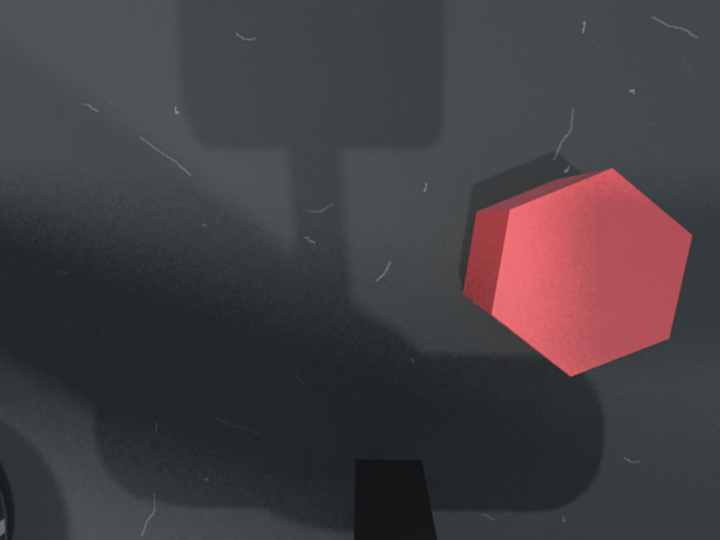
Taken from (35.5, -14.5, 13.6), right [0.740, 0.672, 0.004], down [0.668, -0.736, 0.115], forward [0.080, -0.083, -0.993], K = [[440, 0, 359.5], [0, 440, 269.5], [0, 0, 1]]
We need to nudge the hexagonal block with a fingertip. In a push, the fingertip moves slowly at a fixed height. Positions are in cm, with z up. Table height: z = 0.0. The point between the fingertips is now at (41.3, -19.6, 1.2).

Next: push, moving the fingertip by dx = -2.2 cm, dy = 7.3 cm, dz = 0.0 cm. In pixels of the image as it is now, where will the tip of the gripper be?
(505, 246)

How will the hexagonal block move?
It slides, and turns clockwise by about 35° (seen from above).
